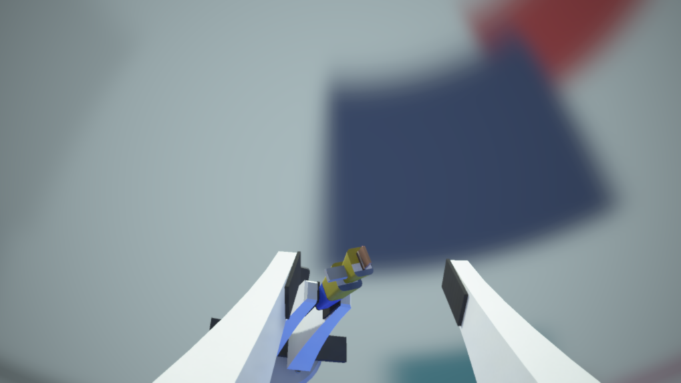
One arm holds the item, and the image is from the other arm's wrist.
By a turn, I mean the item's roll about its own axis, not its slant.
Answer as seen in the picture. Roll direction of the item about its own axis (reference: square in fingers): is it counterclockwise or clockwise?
counterclockwise

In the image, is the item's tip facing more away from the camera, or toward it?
toward

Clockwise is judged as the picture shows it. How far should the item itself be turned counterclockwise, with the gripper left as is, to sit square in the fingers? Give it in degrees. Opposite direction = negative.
-21

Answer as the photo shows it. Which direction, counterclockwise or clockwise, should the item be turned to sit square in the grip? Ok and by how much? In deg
clockwise, 21 deg
